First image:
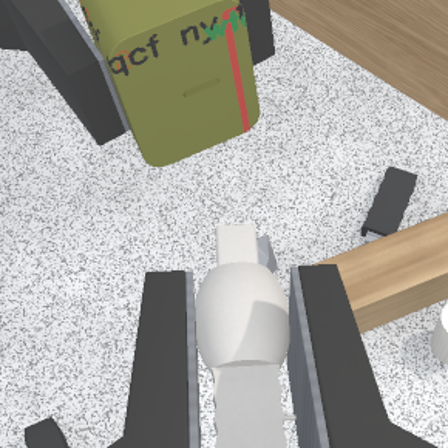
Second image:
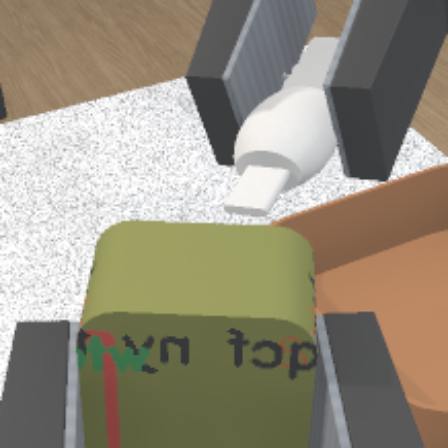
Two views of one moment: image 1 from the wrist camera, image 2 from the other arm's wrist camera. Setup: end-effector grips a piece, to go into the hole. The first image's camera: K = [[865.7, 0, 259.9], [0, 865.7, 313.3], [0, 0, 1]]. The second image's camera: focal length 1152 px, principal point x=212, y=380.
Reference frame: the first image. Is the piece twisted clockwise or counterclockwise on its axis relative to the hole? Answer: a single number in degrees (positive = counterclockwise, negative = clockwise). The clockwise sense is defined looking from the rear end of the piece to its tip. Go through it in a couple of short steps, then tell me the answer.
Across its tip, its midline runs from x=215, y=228 to x=255, y=226
Matched to the hole, that would run from x=215, y=230 to x=255, y=224
So it's rolled about 9° clockwise
Answer: -9
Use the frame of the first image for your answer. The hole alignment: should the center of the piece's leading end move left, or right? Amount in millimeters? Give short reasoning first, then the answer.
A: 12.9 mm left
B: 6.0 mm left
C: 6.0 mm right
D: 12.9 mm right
Tip at x=235, y=227, hole at x=201, y=87
Gap along the axis ≈ 29.5 mm
Pushed straight in, it lands at x=170, y=101
Its miss has a component of 33.8 px left
Scale that way ≈ 5.6 px/mm
Offset = 33.8 / 5.6 = 6.0 mm
Answer: C
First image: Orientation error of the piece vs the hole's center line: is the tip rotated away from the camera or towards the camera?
away
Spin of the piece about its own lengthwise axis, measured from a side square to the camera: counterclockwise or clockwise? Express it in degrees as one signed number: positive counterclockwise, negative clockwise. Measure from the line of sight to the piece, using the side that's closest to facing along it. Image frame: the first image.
-3
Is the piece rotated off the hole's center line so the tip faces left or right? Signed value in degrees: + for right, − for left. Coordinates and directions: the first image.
18
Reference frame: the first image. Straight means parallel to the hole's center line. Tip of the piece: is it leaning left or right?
Right.
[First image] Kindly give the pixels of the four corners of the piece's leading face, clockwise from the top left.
x=215, y=225, x=255, y=223, x=255, y=229, x=215, y=230
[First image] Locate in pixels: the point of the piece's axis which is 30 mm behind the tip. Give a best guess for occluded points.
x=247, y=390
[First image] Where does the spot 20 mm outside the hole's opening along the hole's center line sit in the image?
x=245, y=169
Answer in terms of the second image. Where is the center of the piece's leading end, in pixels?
x=244, y=211
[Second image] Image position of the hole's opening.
x=186, y=346
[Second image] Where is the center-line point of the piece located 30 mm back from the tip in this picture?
x=313, y=95
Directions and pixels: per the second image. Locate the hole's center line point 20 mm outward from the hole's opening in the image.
x=196, y=247
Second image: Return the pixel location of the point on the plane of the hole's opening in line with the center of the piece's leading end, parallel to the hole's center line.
x=238, y=350
